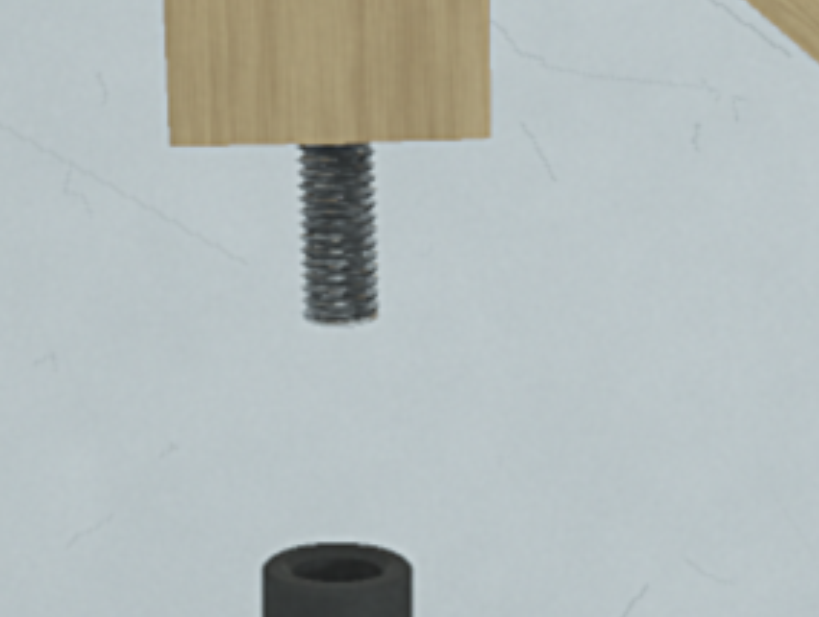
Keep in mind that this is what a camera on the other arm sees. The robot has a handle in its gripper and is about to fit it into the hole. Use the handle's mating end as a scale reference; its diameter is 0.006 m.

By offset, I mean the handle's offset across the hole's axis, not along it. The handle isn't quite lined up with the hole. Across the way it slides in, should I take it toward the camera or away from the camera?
toward
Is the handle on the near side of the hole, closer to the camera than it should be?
No
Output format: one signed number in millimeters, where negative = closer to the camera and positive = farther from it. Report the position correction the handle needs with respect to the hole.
-1.3
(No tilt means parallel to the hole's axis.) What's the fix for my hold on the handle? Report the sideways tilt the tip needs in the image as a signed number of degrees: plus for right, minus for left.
-1.7°
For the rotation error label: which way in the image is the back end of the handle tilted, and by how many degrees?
Left, 1.7°
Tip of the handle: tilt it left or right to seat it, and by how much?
Left by 1.7°
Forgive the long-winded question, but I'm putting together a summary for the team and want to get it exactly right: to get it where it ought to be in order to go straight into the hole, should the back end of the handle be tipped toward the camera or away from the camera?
Away
